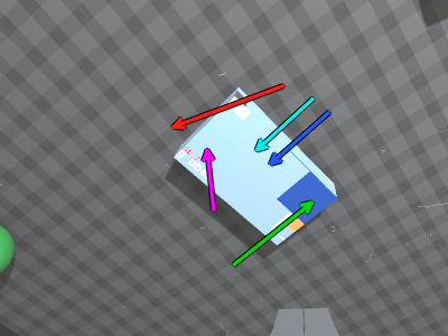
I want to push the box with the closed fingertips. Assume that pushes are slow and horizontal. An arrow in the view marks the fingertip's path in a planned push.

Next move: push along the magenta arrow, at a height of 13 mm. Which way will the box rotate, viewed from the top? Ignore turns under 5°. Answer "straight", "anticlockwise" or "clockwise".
clockwise
